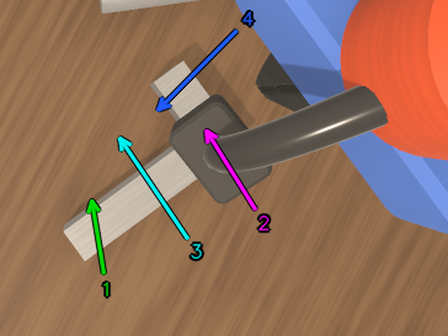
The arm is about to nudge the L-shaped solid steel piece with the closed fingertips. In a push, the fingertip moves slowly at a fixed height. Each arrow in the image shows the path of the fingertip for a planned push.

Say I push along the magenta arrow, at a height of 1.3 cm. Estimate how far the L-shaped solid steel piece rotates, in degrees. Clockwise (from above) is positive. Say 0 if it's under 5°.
-19
